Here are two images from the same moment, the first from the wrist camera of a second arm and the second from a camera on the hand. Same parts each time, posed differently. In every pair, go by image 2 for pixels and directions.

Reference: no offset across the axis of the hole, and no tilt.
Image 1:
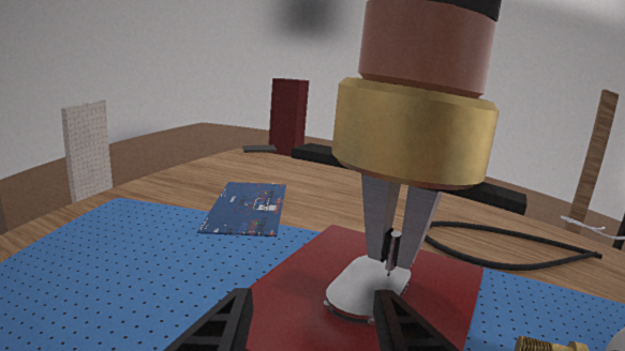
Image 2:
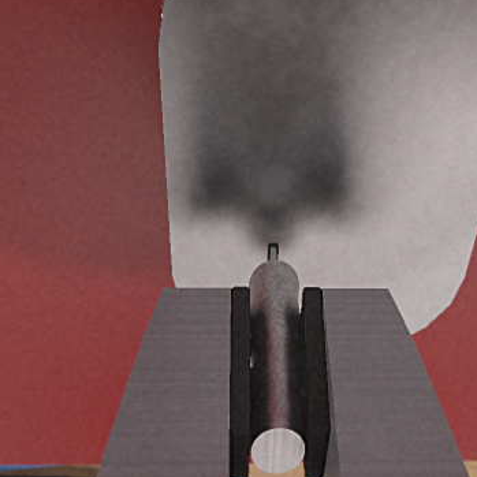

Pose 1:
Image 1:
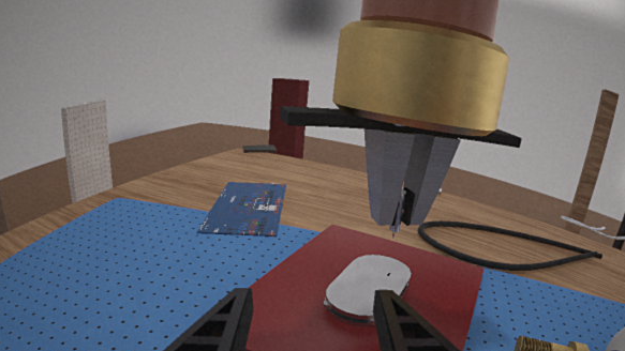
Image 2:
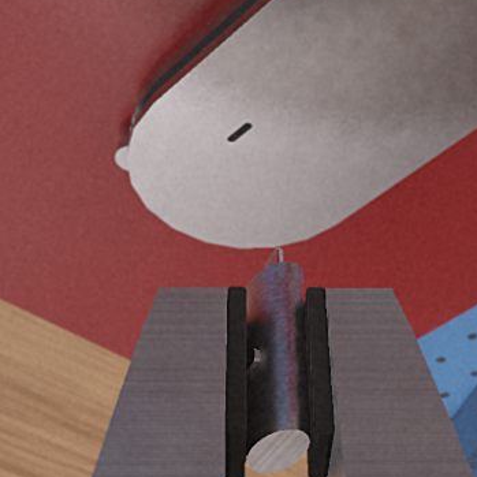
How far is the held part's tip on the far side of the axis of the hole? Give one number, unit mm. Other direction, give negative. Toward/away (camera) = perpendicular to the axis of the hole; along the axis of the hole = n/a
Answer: -4.0
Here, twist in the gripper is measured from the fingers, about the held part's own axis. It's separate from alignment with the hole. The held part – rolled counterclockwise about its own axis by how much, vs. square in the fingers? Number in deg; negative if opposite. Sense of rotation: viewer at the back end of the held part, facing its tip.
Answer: -24.0
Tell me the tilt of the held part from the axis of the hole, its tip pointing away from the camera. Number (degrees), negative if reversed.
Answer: 0.0
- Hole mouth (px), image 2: [239, 132]
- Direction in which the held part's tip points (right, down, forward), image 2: [-0.04, -0.73, 0.68]
